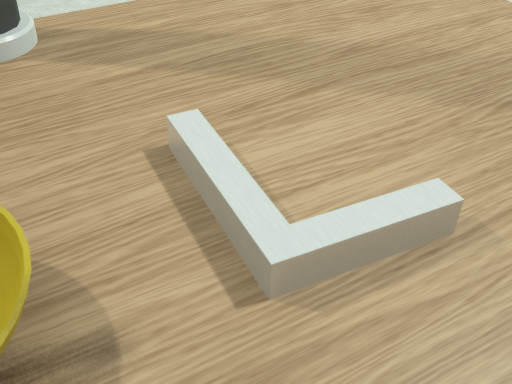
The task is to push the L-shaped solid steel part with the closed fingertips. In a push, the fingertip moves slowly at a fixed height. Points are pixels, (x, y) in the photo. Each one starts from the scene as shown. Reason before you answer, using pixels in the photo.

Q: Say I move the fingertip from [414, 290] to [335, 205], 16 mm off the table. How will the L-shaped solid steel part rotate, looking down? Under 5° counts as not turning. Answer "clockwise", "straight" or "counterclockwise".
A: Center of mass: [284, 205]
Looking along the push, its line passes 27 mm right of the center of mass.
Pushing on the right turns it counterclockwise.
Answer: counterclockwise

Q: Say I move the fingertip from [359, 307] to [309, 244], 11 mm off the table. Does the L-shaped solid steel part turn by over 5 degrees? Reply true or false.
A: Center of mass: [284, 205]
Looking along the push, its line passes 1 mm left of the center of mass.
That leaves almost no lever to turn it.
Answer: false

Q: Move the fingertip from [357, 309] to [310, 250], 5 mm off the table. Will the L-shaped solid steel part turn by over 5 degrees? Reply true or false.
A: Center of mass: [284, 205]
Looking along the push, its line passes 1 mm left of the center of mass.
That leaves almost no lever to turn it.
Answer: false

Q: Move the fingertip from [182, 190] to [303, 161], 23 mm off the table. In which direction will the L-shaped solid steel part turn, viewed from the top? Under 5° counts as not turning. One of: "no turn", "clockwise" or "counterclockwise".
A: Center of mass: [284, 205]
Looking along the push, its line passes 26 mm left of the center of mass.
Pushing on the left turns it clockwise.
Answer: clockwise

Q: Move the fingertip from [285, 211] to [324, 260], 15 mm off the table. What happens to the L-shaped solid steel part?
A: Center of mass: [284, 205]
Looking along the push, its line passes 3 mm right of the center of mass.
That leaves almost no lever to turn it.
Answer: It slides along with almost no turn.
